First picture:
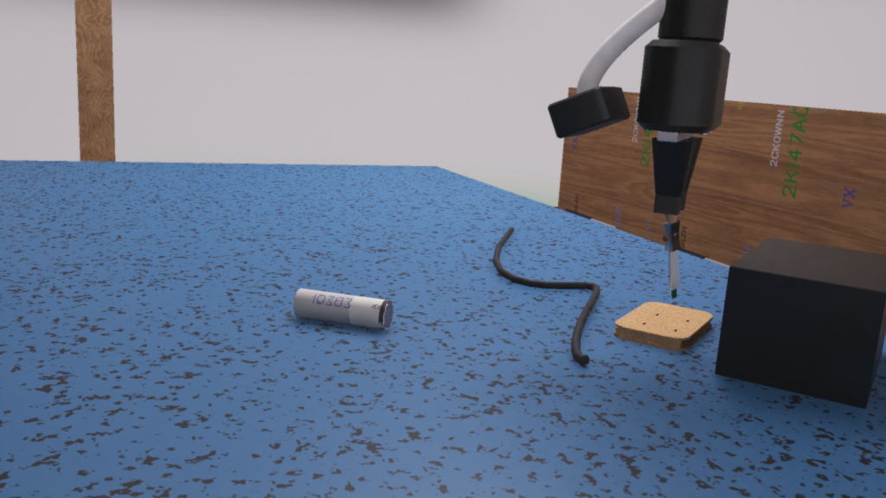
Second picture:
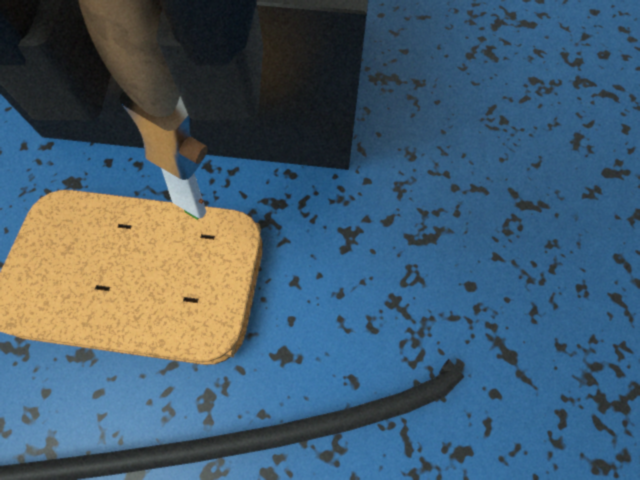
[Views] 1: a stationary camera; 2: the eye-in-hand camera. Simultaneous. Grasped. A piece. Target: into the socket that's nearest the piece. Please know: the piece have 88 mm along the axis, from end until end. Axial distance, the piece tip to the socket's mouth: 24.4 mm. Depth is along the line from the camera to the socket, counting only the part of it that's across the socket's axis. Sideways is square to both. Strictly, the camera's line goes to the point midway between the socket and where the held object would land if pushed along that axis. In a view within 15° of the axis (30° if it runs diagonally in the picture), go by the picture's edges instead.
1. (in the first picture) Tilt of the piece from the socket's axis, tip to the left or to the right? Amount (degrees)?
Right, 8 deg

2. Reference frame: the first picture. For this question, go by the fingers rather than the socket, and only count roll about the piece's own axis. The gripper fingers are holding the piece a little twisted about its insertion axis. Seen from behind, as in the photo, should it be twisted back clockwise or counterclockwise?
Counterclockwise

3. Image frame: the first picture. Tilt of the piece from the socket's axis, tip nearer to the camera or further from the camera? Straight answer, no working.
Further

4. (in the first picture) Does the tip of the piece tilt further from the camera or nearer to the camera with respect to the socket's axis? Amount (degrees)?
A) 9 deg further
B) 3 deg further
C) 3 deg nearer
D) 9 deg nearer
A

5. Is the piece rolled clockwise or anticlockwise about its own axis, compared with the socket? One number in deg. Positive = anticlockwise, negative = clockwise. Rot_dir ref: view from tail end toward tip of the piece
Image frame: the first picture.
-21

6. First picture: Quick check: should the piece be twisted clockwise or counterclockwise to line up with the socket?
counterclockwise

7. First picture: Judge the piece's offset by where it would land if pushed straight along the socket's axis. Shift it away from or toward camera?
Away

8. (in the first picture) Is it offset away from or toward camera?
Toward

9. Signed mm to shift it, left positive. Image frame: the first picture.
-3.8 mm

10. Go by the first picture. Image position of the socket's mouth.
[675, 330]

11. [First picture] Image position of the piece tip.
[674, 297]

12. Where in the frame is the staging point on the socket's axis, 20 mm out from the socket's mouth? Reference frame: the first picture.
[679, 304]

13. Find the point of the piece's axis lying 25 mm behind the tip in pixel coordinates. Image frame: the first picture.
[673, 265]

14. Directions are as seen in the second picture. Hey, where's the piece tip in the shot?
[192, 215]

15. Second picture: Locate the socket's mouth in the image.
[207, 236]

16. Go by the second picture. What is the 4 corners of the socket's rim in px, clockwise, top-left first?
[201, 234], [214, 236], [213, 239], [200, 237]

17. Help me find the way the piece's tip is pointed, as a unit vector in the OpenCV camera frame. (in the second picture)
[-0.17, 0.29, 0.94]

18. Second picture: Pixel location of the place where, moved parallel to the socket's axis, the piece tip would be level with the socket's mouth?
[211, 246]

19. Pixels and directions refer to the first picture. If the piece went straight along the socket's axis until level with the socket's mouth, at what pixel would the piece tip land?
[670, 330]

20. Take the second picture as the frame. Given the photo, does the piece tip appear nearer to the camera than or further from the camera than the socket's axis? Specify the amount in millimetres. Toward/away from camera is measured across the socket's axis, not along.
Nearer, 4.0 mm

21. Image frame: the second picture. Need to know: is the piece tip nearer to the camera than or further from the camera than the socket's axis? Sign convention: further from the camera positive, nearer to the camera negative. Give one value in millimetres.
-4.0
